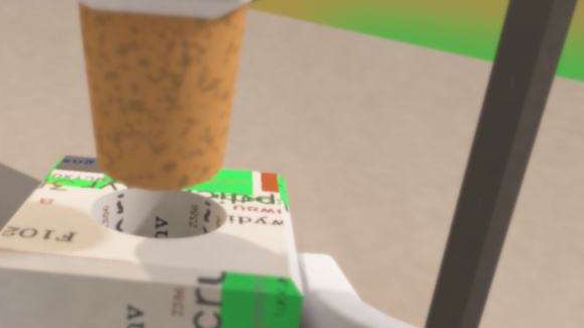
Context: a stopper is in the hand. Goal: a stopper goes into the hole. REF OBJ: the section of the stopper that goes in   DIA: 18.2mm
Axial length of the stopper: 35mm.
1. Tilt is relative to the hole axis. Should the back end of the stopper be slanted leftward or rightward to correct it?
It should be slanted rightward.
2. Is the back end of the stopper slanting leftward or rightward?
It slants leftward.
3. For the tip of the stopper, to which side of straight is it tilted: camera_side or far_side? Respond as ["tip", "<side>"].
["tip", "far_side"]
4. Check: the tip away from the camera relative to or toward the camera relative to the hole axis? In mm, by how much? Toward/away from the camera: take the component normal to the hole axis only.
8.7 mm toward
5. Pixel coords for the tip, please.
x=160, y=157
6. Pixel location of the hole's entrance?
x=159, y=210
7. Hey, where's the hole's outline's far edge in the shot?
x=160, y=187
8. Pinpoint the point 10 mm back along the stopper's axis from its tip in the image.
x=161, y=82
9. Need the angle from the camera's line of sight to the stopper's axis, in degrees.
60.7
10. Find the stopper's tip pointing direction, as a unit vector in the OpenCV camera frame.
[-0.03, 0.85, 0.52]
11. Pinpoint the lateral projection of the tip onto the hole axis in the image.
x=163, y=138
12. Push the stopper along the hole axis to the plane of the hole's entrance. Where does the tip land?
x=155, y=235
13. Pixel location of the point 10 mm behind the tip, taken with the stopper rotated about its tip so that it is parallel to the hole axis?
x=165, y=77
